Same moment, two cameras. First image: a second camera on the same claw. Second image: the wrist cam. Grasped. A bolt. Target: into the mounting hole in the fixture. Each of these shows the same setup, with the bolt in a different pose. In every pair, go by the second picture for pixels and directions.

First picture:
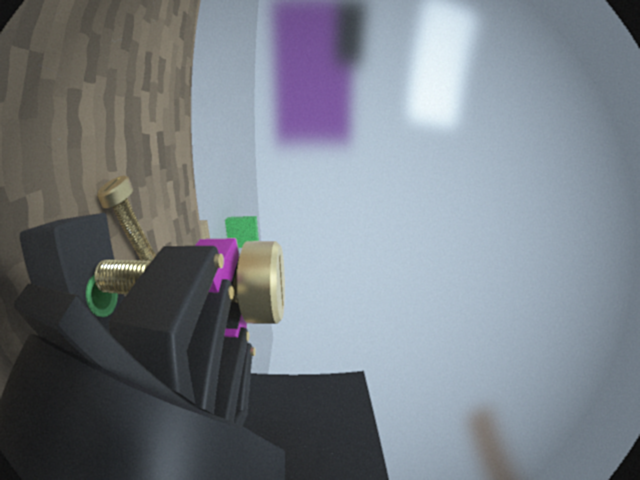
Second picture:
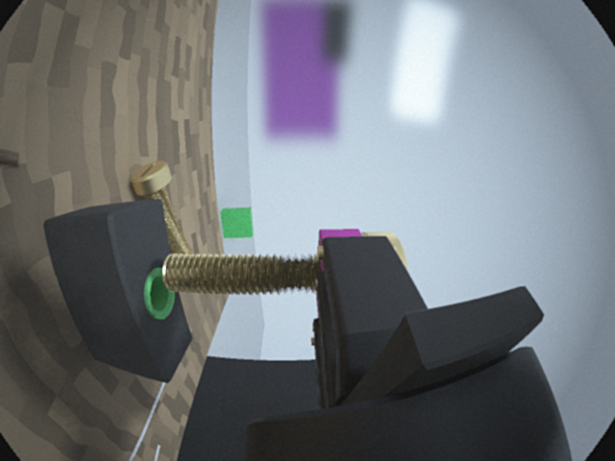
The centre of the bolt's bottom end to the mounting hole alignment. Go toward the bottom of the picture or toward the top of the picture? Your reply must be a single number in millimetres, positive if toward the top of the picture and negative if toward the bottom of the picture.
-12.0

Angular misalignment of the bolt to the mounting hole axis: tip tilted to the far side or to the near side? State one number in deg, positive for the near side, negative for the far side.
0.0
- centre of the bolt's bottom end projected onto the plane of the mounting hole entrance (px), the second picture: [153, 271]

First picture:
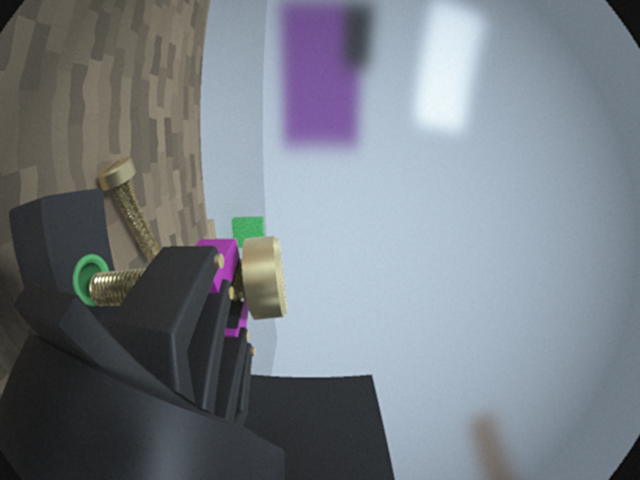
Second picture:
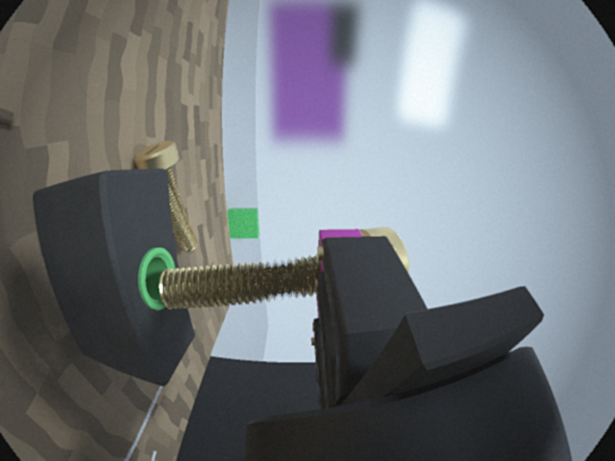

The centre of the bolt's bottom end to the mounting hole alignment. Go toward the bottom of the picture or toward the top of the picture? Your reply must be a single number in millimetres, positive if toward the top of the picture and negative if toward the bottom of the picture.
+4.4

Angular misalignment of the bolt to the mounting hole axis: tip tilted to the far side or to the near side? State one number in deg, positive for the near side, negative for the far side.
+4.7
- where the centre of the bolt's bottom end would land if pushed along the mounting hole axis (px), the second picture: [165, 288]
